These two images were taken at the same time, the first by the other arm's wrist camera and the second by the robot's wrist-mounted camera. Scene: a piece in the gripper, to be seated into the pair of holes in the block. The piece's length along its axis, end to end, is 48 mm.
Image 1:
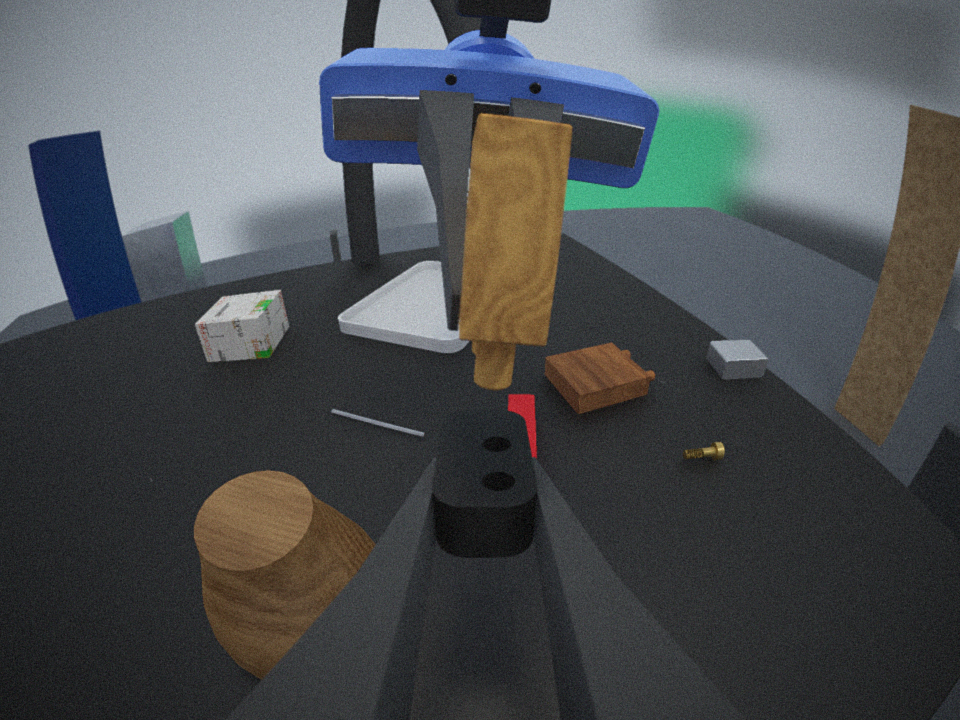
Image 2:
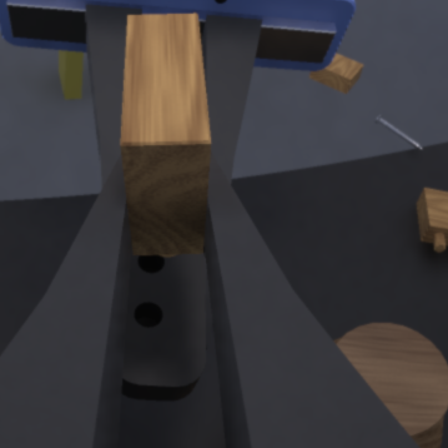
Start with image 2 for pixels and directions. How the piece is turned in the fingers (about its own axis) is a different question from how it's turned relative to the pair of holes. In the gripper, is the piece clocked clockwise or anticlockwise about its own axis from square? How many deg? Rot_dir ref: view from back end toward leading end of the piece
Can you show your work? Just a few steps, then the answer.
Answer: Across its leading end, its midline runs from [152, 216] to [181, 215]
Square in the fingers, that would run from [152, 216] to [181, 215]
So it's rolled about 0°
Final answer: 0 deg
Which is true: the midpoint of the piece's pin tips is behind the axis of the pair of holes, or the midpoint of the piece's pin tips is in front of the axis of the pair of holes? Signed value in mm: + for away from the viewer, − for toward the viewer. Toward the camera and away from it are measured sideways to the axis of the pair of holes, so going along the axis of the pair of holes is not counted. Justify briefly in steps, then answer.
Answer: Image 2: leading end at [167, 215], pair of holes at [149, 287]
Image 1: leading end at [489, 367], pair of holes at [497, 461]
Let g be the gap along the axis, d the offset away from image 2's camera, and s the offset to the right in image 2
s ≈ 1.3 mm
In image 2 it looks 18.1 mm out along the axis: 0.44 g + 0.9 d - 0.01 s = 18.1
In image 1 it looks 19.6 mm out along the axis: 0.83 g - 0.55 d + 0.04 s = 19.6
Solving: g = 27.9 mm, d = 6.5 mm
Final answer: 6.5
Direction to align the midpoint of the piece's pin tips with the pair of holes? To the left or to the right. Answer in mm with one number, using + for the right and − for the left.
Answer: -1.3
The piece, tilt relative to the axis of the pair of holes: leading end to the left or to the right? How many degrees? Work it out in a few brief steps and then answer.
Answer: Leading end at [167, 215]
30 mm back along its center line: [165, 135]
If it were straight, that would be at [181, 135]
The difference has a component of 15.5 px to the left
At about 4.91 px/mm, that's 15.5 / 4.91 = 3.2 mm
Its back end leans asin(3.2 / 30) = 6° that way, so its leading end points to the right
Final answer: right, 6 deg
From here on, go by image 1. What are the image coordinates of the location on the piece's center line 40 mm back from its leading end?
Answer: [509, 172]
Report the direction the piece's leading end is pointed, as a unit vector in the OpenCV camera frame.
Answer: [-0.09, 0.93, 0.35]
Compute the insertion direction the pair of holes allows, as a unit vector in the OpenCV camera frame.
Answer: [0.02, 0.94, 0.35]
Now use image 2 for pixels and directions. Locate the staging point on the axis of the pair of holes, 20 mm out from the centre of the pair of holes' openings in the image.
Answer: [155, 253]
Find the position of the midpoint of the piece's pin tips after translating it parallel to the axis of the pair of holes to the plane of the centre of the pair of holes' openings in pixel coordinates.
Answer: [157, 268]
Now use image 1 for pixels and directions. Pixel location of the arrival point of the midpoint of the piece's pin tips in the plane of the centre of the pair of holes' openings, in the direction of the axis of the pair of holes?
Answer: [489, 476]
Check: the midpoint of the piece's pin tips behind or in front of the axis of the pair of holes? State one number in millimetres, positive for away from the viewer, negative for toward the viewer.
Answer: -6.4
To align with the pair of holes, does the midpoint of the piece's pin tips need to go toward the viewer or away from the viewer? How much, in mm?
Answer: away, 6.4 mm
